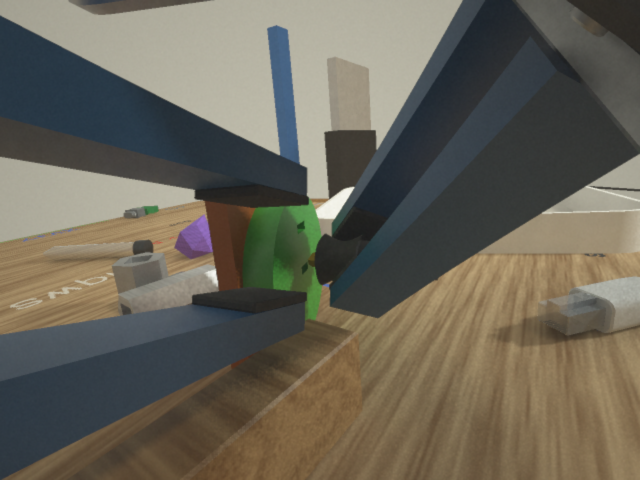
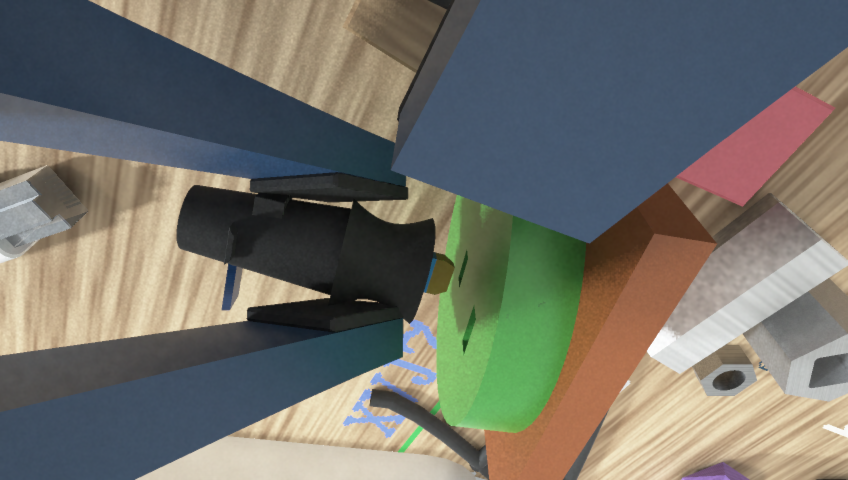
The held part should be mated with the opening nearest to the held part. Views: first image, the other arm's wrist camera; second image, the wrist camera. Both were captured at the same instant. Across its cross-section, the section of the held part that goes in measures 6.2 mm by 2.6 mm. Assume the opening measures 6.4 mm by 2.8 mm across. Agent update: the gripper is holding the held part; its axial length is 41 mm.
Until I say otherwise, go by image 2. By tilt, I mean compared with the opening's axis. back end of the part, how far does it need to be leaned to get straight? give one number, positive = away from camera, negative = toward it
+4°
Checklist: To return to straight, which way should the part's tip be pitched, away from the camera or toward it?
The tip should be pitched 4° toward the camera.
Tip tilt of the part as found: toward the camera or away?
As found, the tip is tilted 4° away from the camera.
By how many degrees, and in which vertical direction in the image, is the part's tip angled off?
5° down
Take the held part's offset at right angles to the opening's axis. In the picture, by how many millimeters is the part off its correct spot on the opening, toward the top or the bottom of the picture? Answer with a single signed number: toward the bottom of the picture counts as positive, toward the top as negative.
+2 mm
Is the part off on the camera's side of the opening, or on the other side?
the camera's side
